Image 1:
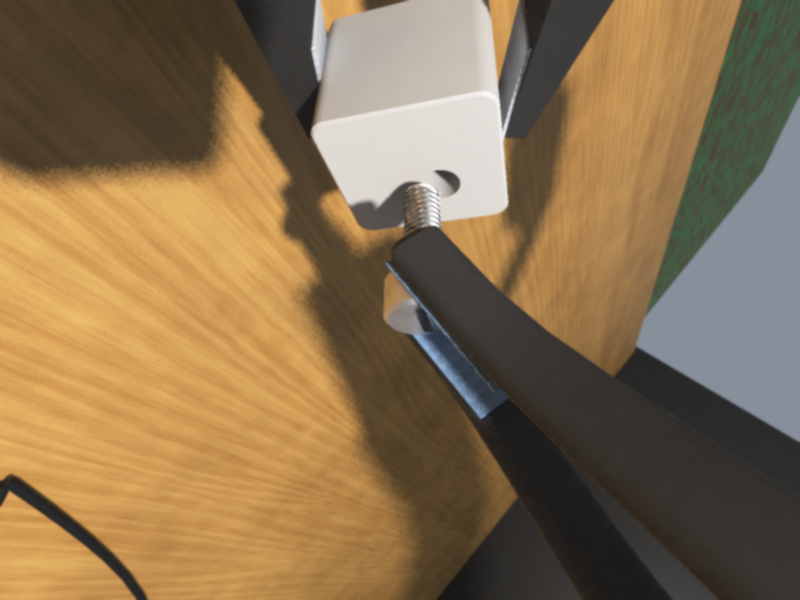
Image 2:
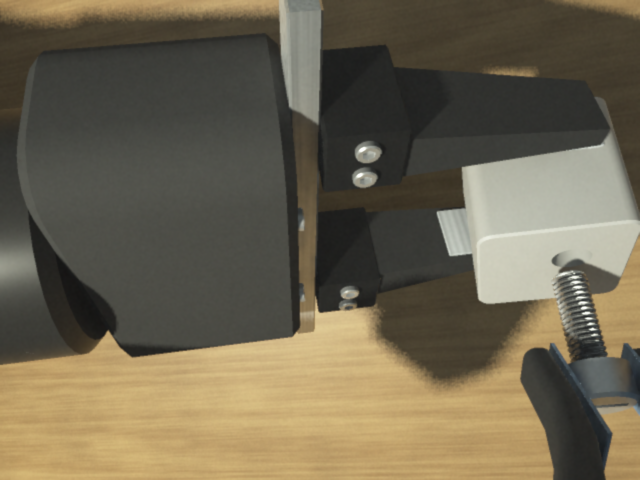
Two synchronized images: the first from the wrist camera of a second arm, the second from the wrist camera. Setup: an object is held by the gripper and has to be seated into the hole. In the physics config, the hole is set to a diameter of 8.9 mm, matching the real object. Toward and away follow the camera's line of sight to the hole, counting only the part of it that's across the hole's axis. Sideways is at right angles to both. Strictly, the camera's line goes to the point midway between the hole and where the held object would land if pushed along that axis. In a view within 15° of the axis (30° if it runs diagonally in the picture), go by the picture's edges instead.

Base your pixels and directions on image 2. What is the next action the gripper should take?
Shift the object 2 mm right and 4 mm closer to the camera. Then slide it straight in.
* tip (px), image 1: (422, 195)
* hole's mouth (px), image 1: (440, 184)
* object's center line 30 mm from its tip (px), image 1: (423, 320)
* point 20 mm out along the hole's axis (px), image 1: (440, 260)
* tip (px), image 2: (568, 277)
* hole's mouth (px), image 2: (571, 258)
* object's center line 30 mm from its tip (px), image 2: (601, 406)
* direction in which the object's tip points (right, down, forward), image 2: [-0.02, -0.85, 0.52]
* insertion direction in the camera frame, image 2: [0.00, -0.86, 0.50]
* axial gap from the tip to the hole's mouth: 3 mm
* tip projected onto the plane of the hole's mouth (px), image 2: (565, 266)
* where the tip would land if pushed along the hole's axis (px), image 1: (422, 184)

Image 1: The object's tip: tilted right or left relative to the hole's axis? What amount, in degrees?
left, 1.3 degrees
